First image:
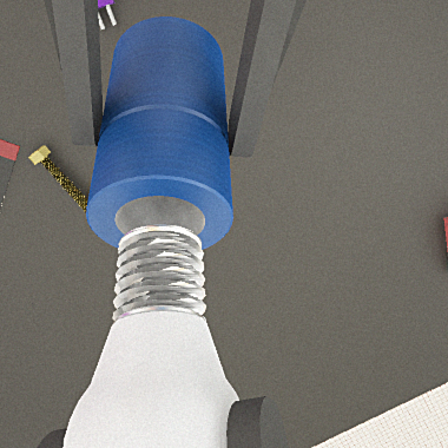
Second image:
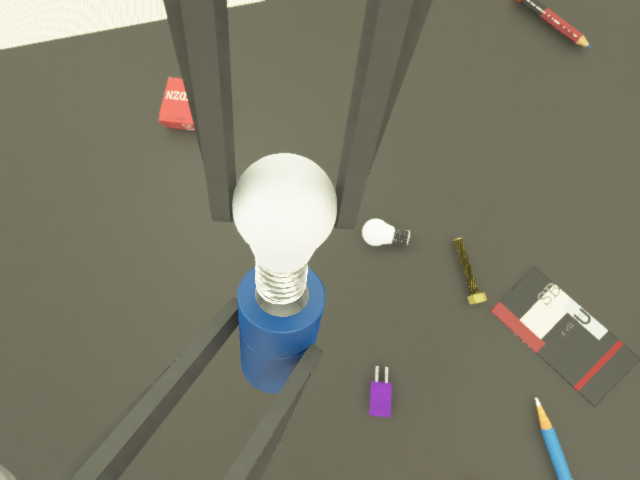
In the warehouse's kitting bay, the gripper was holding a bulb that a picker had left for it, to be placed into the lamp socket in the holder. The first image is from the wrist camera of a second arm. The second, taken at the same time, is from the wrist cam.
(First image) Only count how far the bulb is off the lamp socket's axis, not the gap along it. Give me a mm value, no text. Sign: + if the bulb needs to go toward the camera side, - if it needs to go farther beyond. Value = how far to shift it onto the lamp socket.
-1
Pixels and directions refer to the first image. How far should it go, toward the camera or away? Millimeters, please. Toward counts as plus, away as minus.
-1 mm
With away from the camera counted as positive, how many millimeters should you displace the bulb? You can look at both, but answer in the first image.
1 mm
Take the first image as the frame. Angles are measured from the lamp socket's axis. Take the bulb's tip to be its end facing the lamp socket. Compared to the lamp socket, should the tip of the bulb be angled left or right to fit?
Right.
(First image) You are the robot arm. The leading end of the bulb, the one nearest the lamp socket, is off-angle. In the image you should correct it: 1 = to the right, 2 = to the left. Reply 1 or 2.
1
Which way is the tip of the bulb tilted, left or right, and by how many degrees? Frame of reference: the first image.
Left, 2.1 degrees
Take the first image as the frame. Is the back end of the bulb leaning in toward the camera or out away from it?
away
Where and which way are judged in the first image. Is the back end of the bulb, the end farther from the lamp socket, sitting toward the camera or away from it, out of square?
Away from it
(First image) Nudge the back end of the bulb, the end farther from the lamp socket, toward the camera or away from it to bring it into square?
Toward the camera
